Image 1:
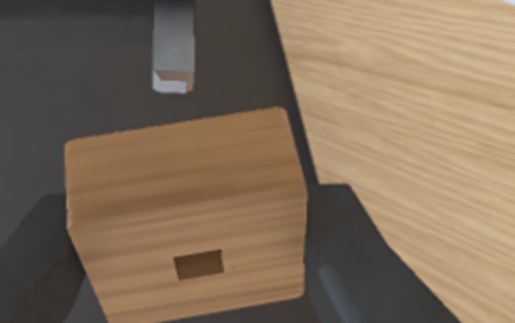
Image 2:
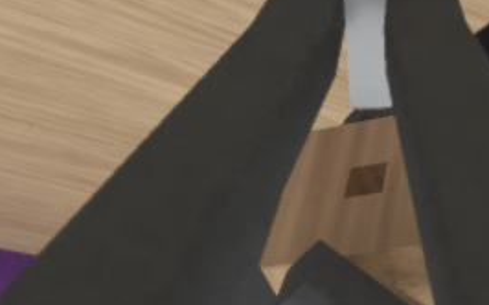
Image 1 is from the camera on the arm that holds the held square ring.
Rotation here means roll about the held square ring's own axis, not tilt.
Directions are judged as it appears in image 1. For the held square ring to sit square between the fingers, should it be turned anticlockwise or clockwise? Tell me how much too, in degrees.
clockwise, 1°
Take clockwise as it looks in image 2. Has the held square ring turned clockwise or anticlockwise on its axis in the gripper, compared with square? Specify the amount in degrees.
clockwise, 1°
